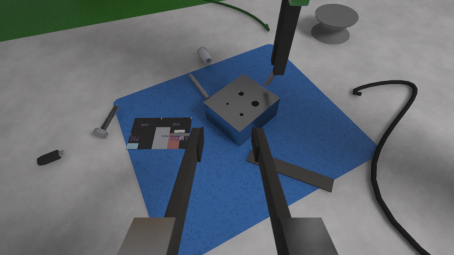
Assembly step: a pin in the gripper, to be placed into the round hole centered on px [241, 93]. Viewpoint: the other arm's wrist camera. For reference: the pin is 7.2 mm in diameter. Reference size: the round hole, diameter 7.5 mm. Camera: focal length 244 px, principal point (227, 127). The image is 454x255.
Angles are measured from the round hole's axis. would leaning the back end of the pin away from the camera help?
yes

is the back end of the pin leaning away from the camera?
no

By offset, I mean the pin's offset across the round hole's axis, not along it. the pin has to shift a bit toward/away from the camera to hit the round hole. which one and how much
toward, 11.8 mm

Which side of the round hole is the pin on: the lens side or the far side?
the far side

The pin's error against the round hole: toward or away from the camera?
Away

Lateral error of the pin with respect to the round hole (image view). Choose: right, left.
Right

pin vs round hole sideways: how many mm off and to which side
34.2 mm, right

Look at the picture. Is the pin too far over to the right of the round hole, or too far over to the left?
right

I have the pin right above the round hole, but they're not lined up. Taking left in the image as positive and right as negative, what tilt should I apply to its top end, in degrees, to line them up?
15°

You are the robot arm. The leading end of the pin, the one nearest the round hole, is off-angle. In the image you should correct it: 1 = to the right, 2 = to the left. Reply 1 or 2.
1
